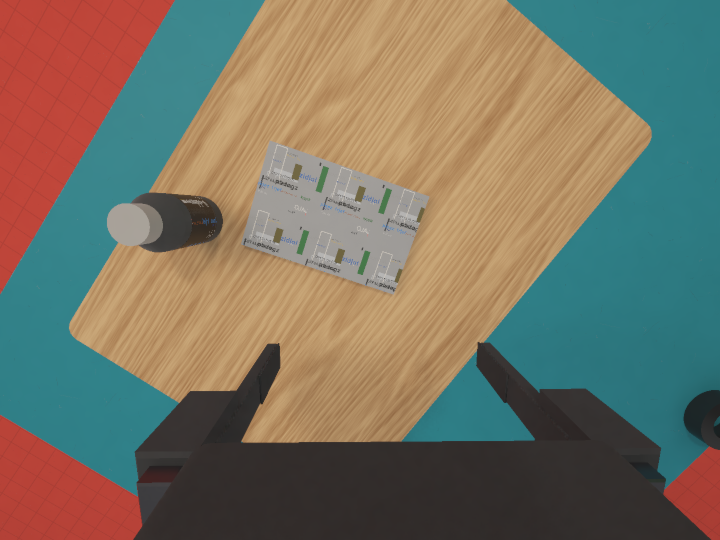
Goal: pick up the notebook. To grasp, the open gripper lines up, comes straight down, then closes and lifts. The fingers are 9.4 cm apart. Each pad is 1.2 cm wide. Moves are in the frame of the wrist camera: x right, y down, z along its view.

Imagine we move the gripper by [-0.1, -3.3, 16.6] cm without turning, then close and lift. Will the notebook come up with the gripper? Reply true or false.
false

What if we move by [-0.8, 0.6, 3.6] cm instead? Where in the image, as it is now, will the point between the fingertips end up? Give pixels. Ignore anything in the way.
[360, 349]

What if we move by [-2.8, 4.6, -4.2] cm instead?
[307, 513]

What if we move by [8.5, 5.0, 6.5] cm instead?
[500, 405]

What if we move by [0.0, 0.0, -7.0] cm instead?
[393, 418]
